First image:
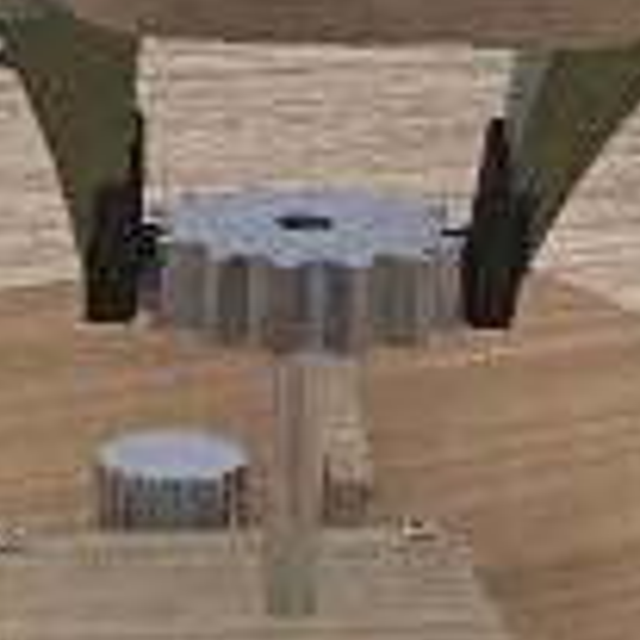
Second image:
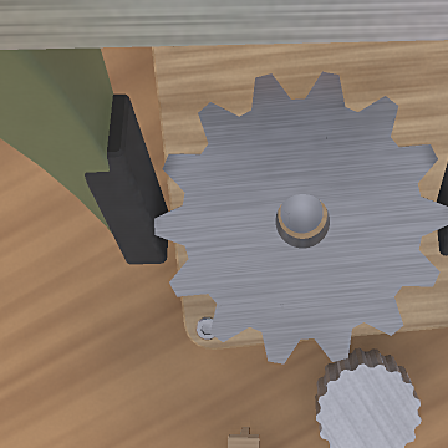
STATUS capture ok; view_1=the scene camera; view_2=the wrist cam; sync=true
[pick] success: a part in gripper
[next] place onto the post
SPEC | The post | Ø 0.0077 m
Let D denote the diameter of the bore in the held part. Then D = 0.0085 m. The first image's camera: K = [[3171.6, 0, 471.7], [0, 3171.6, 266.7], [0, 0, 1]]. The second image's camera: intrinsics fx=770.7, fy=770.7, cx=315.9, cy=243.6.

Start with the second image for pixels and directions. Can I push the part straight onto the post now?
Yes. It's lined up and straight, so push it straight on.
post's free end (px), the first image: [300, 350]
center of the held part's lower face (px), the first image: [300, 310]
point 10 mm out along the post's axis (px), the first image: [303, 282]
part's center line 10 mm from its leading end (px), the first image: [303, 240]
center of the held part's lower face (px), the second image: [302, 214]
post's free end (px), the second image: [301, 212]
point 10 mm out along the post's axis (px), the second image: [301, 217]
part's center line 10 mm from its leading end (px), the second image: [302, 219]
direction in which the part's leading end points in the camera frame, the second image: [-0.02, -0.13, 0.99]
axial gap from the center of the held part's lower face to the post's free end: 6 mm
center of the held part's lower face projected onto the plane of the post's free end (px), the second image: [302, 211]
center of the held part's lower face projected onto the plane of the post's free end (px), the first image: [299, 351]
